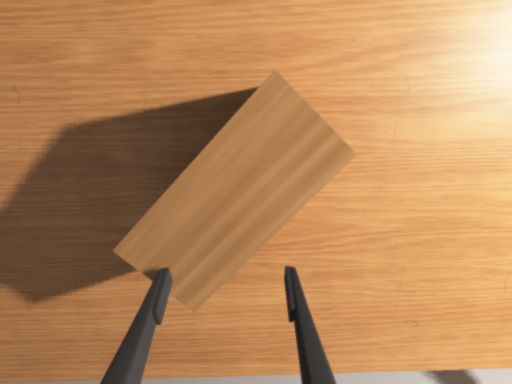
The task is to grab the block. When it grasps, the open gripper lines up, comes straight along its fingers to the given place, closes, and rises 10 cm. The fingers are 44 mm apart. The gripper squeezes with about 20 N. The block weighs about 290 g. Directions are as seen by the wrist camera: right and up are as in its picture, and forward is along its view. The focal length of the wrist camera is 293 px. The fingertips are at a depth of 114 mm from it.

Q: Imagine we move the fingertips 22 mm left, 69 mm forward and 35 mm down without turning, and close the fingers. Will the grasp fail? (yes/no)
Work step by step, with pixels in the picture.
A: Open fingertips: (167, 299) and (237, 298)
Their height above the table: 54 mm
Way in: clear.
Between the pads: nothing. They close 8 mm to the side of it.
Answer: yes
